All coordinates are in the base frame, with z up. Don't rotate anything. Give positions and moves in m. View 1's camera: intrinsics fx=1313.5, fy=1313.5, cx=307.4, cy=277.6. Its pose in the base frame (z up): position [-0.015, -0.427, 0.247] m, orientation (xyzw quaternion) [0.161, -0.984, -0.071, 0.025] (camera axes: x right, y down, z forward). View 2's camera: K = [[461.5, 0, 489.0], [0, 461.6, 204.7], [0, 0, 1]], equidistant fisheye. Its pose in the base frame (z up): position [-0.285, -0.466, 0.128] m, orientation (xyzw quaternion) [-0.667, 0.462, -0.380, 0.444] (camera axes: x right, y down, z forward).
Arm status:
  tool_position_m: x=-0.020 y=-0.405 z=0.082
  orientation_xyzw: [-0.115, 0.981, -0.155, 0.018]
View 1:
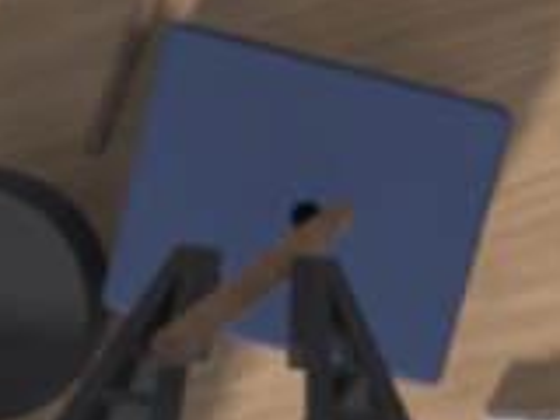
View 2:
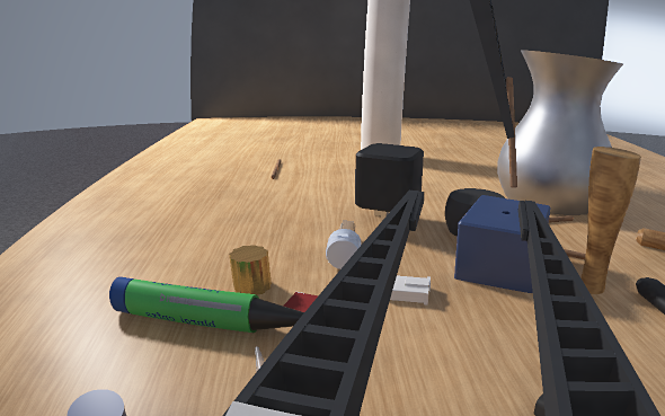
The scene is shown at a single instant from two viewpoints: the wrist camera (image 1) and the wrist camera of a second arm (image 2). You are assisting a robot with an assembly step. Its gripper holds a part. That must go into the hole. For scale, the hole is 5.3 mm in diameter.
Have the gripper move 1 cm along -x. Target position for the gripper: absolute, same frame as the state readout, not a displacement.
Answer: x=-0.030 y=-0.405 z=0.082
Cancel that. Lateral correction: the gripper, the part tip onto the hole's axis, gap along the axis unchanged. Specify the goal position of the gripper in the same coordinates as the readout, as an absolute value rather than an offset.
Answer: x=-0.016 y=-0.401 z=0.082
